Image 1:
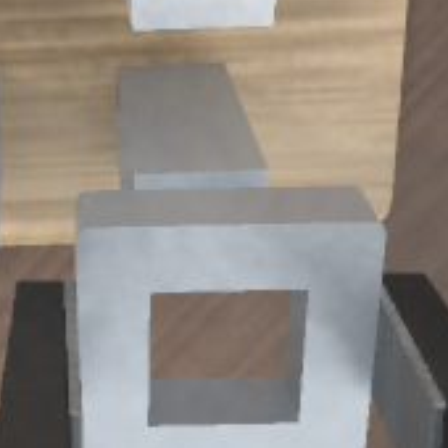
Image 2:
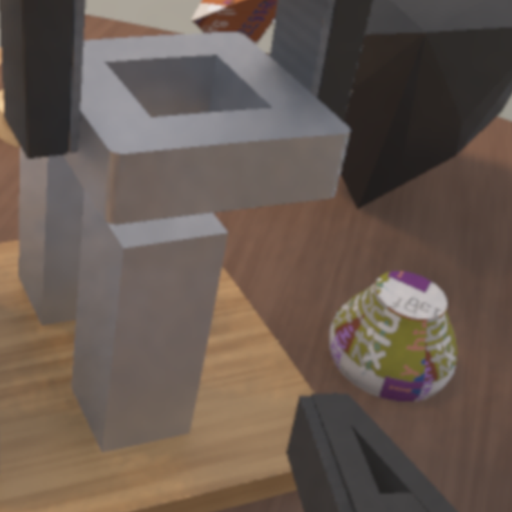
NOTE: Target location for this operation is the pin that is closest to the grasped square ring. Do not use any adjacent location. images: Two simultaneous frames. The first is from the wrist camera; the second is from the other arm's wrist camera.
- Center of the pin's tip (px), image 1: [200, 233]
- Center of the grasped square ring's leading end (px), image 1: [215, 315]
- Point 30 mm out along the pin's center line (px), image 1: [228, 338]
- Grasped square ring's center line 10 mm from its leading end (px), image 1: [224, 353]
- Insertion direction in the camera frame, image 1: [-0.03, -0.41, 0.91]
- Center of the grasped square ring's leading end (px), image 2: [178, 148]
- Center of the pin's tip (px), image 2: [154, 209]
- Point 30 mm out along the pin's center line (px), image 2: [172, 48]
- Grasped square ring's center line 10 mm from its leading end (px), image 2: [185, 92]
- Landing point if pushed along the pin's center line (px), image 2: [168, 225]
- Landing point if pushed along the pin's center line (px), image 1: [202, 265]
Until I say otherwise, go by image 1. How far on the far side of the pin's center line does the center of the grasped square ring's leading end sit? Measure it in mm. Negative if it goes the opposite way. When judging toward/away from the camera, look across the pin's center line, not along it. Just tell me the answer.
5
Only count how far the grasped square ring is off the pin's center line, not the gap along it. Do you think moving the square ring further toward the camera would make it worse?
No
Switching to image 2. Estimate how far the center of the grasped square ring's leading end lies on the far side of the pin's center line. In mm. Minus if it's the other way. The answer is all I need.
-4
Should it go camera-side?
No.
